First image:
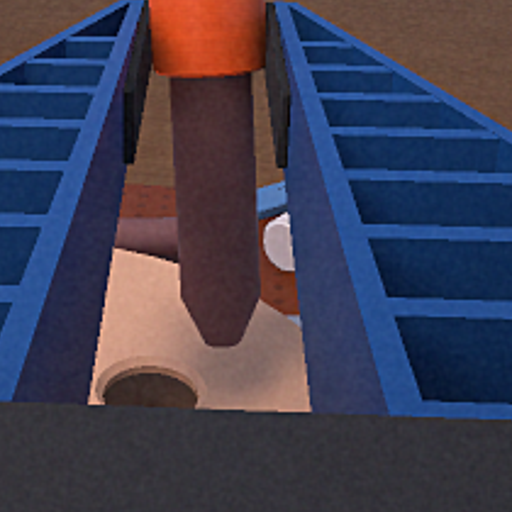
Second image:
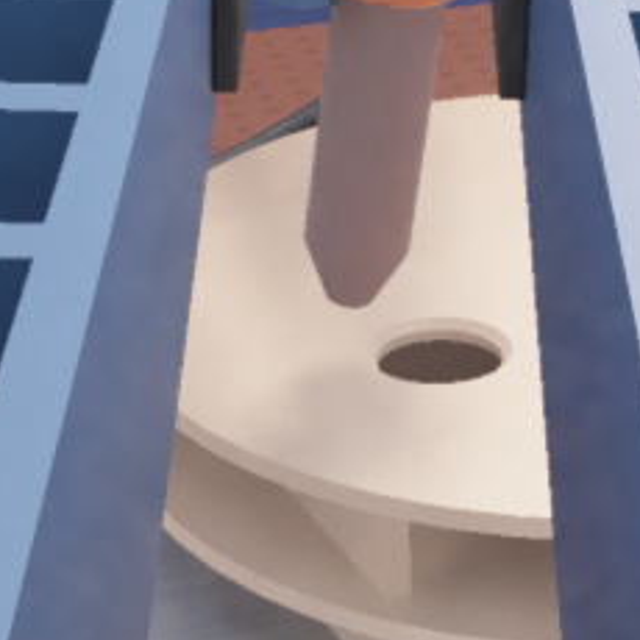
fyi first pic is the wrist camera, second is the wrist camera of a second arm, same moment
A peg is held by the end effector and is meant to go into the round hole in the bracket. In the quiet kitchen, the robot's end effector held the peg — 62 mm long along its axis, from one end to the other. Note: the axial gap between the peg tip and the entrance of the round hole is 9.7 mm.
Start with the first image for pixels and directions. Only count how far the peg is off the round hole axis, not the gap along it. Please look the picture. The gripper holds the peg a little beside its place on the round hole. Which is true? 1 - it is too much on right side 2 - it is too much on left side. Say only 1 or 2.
1
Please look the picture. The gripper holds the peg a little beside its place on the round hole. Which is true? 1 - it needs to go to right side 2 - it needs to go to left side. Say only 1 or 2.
2
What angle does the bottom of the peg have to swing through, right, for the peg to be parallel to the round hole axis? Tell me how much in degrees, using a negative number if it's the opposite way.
-5
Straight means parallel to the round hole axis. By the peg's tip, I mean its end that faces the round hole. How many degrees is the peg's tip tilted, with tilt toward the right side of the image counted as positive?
5°
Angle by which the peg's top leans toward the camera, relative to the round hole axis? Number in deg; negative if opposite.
-11
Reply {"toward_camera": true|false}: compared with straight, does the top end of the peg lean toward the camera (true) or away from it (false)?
{"toward_camera": false}
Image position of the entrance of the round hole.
(150, 388)
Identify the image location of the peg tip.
(222, 339)
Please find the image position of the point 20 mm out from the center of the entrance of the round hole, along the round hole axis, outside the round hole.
(154, 281)
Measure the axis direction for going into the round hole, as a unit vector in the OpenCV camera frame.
[-0.03, 0.94, 0.34]
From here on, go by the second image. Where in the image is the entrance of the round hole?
(438, 349)
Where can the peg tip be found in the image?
(349, 293)
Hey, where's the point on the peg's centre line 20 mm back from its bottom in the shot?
(368, 152)
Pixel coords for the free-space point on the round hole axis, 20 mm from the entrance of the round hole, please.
(435, 199)
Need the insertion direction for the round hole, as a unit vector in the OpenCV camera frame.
[0.04, 0.95, 0.30]
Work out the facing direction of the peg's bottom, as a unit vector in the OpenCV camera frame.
[-0.10, 0.89, 0.44]
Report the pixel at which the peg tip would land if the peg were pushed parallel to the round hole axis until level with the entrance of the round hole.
(352, 366)
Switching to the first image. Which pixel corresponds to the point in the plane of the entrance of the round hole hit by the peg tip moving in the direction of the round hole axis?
(219, 390)
